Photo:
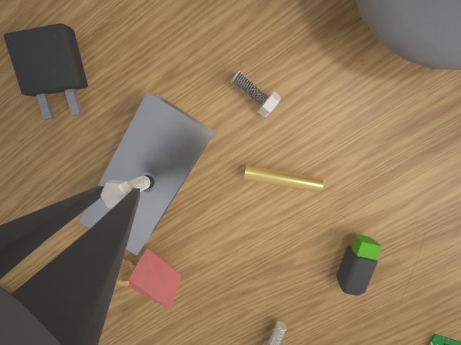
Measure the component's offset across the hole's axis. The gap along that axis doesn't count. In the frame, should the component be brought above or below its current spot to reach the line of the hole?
Below

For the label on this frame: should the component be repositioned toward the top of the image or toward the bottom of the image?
Bottom

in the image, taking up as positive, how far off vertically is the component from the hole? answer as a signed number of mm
+1.6 mm

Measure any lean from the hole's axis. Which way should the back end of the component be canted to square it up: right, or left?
It should be canted right.

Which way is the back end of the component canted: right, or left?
It's canted left.
